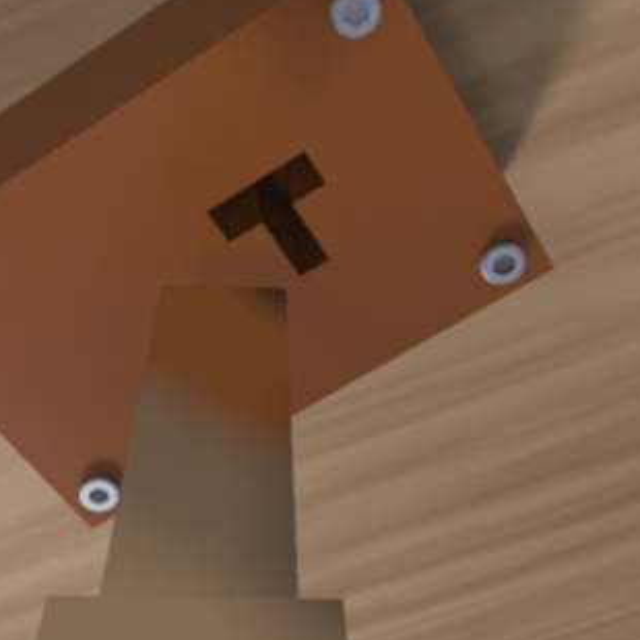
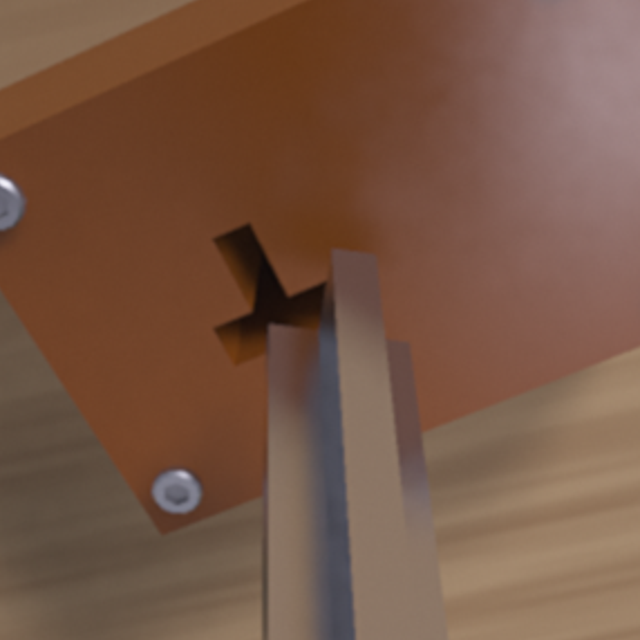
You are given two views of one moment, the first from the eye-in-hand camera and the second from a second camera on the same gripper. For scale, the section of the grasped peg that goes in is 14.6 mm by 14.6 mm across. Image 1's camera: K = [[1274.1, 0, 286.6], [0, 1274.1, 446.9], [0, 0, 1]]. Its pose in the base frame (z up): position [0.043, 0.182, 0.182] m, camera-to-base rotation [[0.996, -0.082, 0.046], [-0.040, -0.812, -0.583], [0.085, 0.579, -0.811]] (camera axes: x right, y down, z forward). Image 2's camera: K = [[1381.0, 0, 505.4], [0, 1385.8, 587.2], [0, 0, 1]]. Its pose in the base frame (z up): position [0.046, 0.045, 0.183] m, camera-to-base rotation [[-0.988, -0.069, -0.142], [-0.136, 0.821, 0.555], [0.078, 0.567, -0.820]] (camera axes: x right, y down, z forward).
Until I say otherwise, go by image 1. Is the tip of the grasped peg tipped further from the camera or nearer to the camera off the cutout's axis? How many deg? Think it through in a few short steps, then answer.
If it were straight, the grasped peg would be seen about 31° from end-on
It's seen about 23° from end-on
Its rear end leans 31 - 23 = 8° nearer to the camera, so its tip points further from the camera
Final answer: 8° further
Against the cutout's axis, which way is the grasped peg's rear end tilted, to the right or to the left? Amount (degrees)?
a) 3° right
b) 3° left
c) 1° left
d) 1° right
b
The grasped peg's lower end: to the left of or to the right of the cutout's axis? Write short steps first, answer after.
Tip at (224, 343), cutout at (285, 225)
Gap along the axis ≈ 18.7 mm
Pushed straight in, it lands at (217, 271)
Its miss has a component of 73.6 px to the left
Scale that way ≈ 7.63 px/mm
Offset = 73.6 / 7.63 = 9.6 mm
Final answer: left
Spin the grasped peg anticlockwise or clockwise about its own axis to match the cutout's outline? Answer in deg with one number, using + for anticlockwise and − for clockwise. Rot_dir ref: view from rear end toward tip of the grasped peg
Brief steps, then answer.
Across its tip, its midline runs from (163, 342) to (284, 344)
Matched to the cutout, that would run from (174, 373) to (275, 313)
So it's rolled about 34° clockwise
Final answer: 34
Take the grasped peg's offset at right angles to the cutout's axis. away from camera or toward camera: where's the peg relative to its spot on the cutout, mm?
away from camera, 5.2 mm
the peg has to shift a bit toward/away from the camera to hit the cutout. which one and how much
toward, 5.2 mm
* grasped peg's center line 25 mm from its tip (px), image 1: (217, 439)
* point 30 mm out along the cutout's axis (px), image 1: (308, 344)
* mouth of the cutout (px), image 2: (261, 288)
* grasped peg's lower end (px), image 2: (343, 315)
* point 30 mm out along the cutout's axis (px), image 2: (241, 409)
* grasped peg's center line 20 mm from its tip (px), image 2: (351, 431)
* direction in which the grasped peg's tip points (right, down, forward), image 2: [-0.12, -0.68, 0.73]
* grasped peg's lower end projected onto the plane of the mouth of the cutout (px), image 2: (346, 248)
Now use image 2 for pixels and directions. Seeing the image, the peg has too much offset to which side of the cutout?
The right
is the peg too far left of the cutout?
no
